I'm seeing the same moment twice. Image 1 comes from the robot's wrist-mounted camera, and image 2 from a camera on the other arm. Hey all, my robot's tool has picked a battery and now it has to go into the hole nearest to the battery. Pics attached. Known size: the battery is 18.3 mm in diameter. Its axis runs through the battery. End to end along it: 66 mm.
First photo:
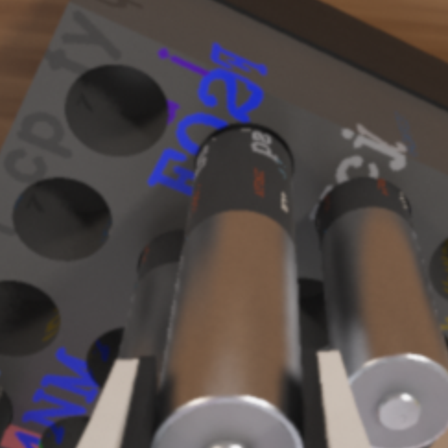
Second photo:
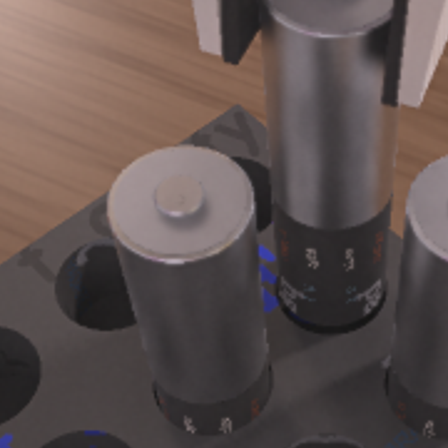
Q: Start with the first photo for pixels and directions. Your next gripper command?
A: It's lined up and straight, so guide it straight in.

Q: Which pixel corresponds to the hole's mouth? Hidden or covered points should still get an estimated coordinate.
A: (244, 167)

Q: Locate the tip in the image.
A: (244, 170)

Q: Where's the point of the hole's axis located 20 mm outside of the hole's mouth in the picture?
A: (240, 227)

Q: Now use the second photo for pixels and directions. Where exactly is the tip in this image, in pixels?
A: (331, 281)

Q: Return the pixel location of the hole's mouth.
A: (331, 286)

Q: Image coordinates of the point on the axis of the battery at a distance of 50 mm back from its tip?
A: (333, 70)

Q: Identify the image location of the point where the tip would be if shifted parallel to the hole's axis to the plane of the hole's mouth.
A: (331, 286)

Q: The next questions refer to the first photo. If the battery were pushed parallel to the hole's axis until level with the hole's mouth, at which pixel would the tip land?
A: (244, 166)
